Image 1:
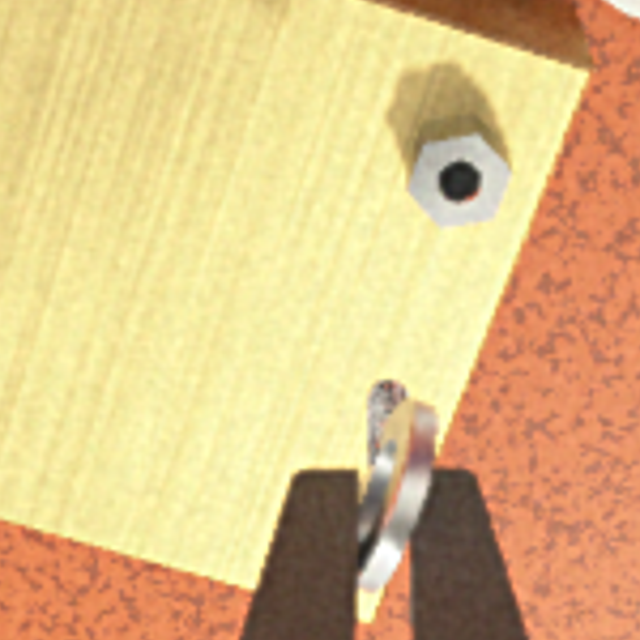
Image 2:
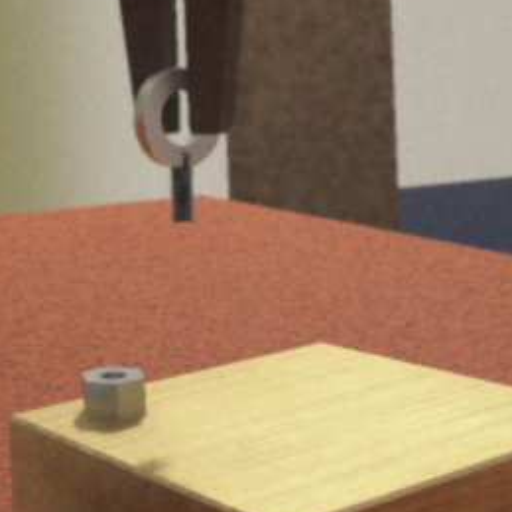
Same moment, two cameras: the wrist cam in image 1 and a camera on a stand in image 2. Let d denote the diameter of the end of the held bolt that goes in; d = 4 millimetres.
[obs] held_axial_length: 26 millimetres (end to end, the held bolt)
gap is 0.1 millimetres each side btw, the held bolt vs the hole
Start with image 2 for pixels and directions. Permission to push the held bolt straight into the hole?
Not yet. Shift the held bolt 12.8 mm to the left and 5.6 mm toward the viewer. Then guide it straight in.
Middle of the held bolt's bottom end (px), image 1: (388, 396)
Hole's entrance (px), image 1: (459, 182)
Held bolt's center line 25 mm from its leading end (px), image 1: (389, 542)
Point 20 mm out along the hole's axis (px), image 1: (469, 264)
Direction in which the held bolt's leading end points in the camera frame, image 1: [0.00, -0.36, 0.93]
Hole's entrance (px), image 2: (112, 375)
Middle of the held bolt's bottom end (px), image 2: (183, 221)
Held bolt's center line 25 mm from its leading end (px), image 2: (177, 71)
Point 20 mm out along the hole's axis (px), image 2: (106, 254)
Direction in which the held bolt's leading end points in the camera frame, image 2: [0.05, 1.00, 0.06]
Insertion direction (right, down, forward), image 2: [0.06, 1.00, 0.05]
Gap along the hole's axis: 24.1 mm
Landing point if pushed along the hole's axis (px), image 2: (190, 364)
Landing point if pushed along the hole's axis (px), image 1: (385, 285)
